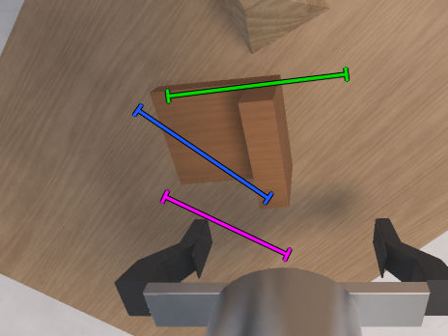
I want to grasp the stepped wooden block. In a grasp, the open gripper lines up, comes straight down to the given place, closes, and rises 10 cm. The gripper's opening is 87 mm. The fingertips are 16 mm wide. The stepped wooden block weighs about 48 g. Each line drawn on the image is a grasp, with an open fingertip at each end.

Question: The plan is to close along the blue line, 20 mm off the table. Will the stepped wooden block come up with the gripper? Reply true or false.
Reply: false
